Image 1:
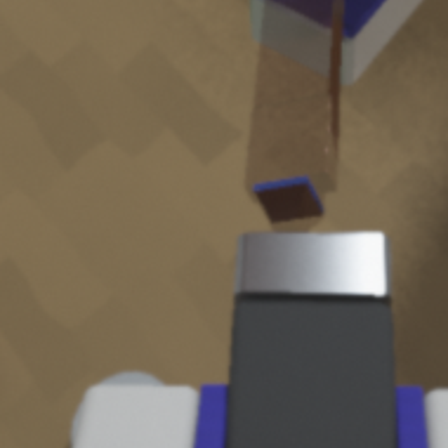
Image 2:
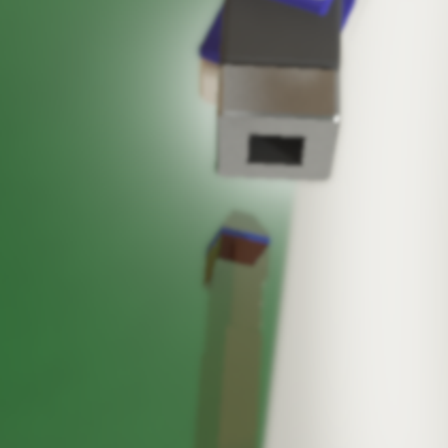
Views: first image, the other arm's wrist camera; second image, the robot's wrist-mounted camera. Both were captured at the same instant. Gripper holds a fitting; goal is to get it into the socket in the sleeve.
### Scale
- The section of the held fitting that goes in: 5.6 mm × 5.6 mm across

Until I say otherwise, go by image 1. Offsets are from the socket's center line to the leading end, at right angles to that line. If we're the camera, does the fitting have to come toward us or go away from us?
toward us
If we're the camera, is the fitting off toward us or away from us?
away from us
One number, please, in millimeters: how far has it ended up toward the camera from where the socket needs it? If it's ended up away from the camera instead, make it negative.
-3.7 mm
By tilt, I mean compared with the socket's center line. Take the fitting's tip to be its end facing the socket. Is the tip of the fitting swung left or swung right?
It's swung left.
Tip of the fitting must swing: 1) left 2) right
2
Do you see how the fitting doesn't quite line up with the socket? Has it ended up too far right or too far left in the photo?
It's ended up too far left.
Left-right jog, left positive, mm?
-2.6 mm
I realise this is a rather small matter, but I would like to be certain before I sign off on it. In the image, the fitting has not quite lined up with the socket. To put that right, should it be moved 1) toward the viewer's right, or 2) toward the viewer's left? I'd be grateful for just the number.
1
